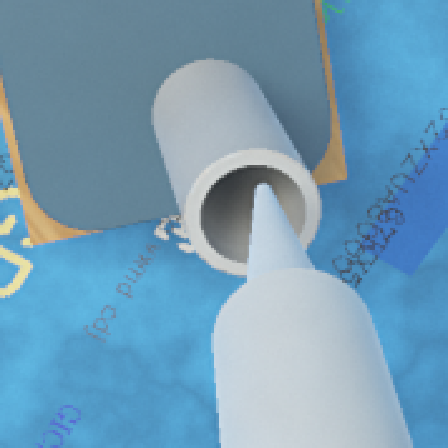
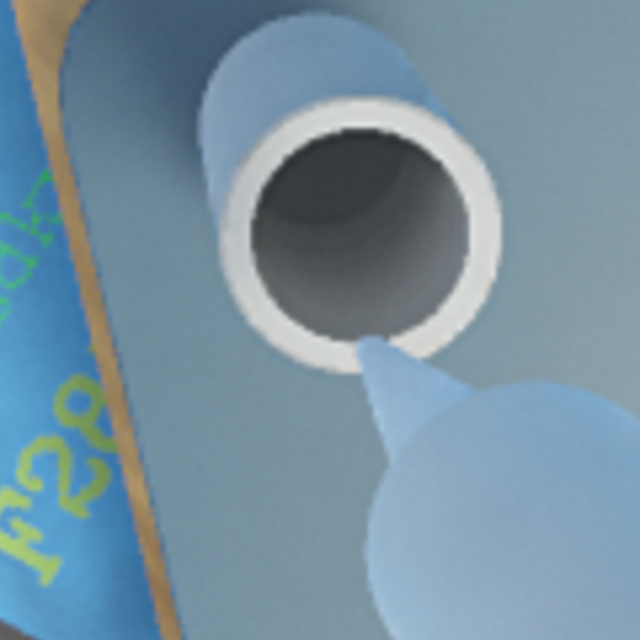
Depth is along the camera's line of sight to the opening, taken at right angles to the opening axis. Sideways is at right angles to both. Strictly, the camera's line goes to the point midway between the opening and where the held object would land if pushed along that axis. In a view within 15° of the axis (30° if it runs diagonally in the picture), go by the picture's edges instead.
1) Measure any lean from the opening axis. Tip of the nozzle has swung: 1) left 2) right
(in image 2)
1

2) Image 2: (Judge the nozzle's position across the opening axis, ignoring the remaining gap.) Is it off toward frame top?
No
